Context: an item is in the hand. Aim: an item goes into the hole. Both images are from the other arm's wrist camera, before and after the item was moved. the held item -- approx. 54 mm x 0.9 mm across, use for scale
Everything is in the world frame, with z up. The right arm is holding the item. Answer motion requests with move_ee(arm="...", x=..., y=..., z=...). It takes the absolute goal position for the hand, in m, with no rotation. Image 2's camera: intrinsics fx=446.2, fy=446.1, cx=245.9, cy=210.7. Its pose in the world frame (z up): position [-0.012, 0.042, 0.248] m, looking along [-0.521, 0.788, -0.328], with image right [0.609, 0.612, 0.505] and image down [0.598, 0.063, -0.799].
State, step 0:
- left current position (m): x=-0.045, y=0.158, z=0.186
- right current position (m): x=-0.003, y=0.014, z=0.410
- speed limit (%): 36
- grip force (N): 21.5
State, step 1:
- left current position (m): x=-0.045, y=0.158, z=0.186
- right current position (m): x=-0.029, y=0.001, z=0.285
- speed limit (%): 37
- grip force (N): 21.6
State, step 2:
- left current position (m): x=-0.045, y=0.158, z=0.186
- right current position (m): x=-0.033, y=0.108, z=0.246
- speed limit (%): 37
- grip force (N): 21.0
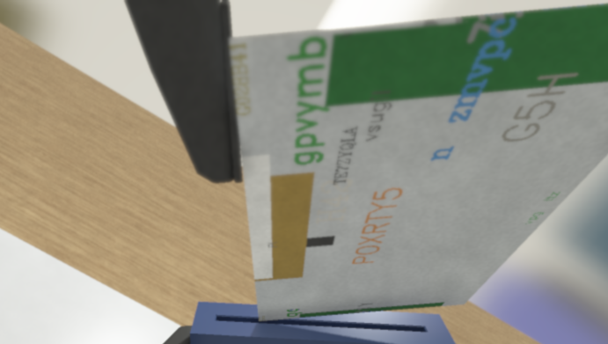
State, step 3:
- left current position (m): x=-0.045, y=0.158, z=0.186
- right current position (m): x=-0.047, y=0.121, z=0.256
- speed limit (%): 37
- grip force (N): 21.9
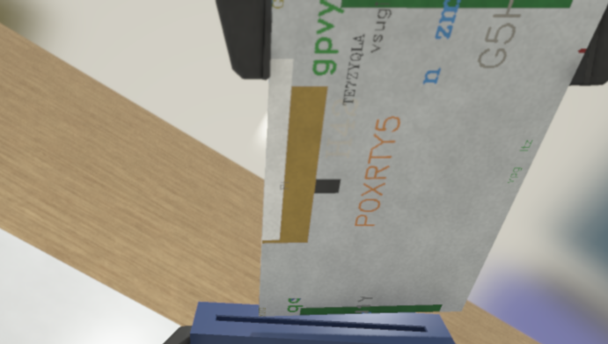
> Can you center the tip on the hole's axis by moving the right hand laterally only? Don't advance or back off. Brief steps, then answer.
Now at x=-0.047, y=0.121, z=0.256
Move by x=-0.006, y=-0.008, z=-0.005
x: -0.047 - 0.006 = -0.053
y: 0.121 - 0.008 = 0.113
z: 0.256 - 0.005 = 0.251
Answer: move_ee(arm="right", x=-0.053, y=0.113, z=0.251)
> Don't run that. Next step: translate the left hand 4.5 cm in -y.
move_ee(arm="left", x=-0.045, y=0.113, z=0.186)
